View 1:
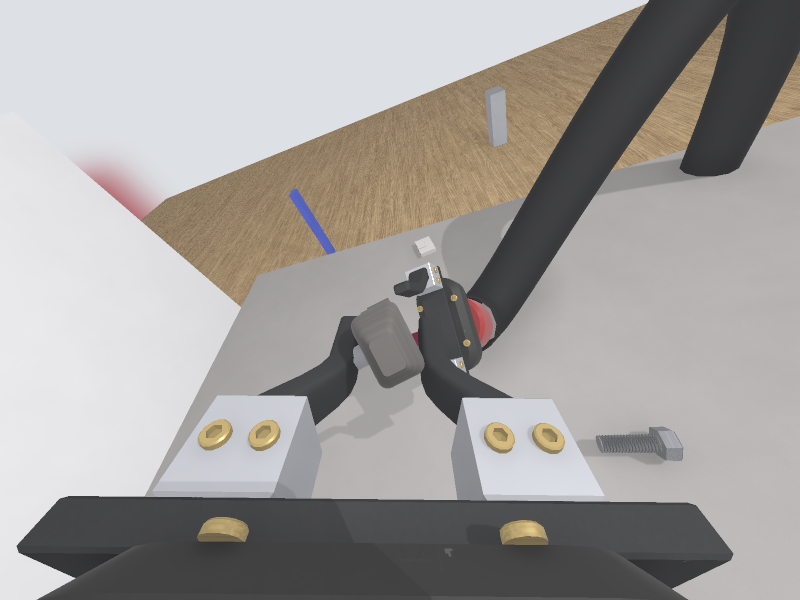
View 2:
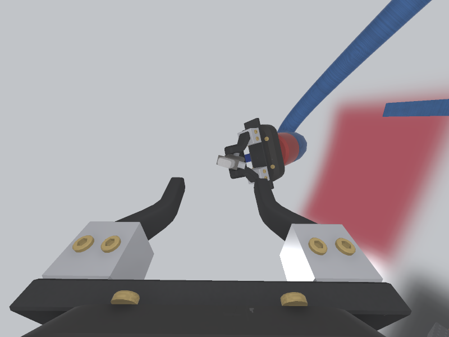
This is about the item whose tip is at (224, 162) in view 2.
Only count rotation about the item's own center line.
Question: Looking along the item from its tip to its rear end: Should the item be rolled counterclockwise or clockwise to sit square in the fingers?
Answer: Counterclockwise

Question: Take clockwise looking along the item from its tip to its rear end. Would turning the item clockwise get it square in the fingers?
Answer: No
